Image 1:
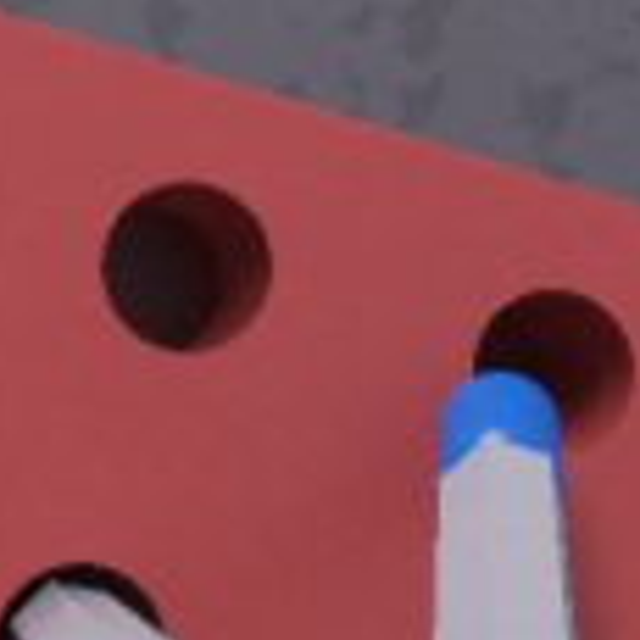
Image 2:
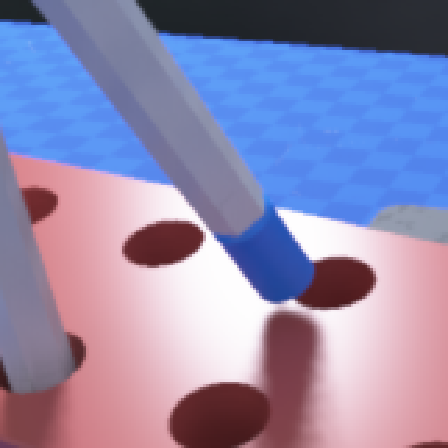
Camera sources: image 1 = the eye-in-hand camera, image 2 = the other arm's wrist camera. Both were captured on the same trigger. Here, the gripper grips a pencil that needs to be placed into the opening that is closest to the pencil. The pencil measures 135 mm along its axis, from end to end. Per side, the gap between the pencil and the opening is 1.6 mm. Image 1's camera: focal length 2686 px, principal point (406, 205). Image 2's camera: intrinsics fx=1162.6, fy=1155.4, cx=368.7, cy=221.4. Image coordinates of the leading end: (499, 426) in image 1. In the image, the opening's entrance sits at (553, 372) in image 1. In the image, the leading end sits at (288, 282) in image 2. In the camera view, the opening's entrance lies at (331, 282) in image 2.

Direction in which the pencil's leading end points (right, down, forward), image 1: [0.02, -0.23, 0.97]
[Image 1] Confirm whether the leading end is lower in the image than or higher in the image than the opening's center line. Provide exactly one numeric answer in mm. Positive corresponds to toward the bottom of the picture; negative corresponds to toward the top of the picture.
+3.4
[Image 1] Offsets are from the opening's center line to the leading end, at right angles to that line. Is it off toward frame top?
No
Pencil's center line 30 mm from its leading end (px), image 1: (505, 604)
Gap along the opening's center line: 2.3 mm
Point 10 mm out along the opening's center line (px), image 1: (597, 371)
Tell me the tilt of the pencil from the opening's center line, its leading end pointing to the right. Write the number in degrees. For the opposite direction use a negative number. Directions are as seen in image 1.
+13
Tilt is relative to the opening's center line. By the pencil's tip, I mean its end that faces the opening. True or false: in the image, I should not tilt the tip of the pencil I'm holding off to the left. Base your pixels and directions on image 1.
False
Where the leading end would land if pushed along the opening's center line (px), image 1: (490, 425)
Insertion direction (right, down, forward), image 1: [-0.20, 0.07, 0.98]
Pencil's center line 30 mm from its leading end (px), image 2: (162, 107)
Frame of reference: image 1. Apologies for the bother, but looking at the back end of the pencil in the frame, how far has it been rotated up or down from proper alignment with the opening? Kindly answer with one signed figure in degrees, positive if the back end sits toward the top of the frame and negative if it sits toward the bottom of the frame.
-17°
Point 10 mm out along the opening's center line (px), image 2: (321, 212)
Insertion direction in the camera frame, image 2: [0.09, 0.82, 0.56]
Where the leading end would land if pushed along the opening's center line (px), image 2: (290, 297)
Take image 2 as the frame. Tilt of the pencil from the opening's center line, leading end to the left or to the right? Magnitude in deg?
Right, 18°
